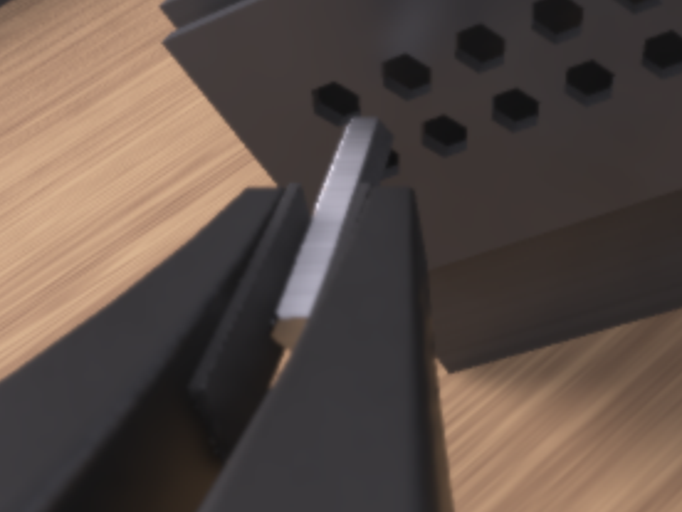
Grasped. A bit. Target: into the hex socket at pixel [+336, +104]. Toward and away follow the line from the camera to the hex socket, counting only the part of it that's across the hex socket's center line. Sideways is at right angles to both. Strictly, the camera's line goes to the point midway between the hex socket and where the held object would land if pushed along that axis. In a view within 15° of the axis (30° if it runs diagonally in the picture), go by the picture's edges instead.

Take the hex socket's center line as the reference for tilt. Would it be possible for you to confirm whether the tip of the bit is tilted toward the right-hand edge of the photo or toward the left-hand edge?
It is tilted toward the left-hand edge.
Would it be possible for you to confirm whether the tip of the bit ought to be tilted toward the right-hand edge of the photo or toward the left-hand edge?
It ought to be tilted toward the right-hand edge.
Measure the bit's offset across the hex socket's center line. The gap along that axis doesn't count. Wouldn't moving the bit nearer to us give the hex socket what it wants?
No
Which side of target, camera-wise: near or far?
Near.
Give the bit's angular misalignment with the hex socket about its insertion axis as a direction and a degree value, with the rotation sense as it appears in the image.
clockwise 22.7 deg
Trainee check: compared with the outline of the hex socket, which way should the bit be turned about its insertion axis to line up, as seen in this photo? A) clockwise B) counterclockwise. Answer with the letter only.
B
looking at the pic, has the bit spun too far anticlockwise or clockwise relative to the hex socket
clockwise
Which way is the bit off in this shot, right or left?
It's off to the right.
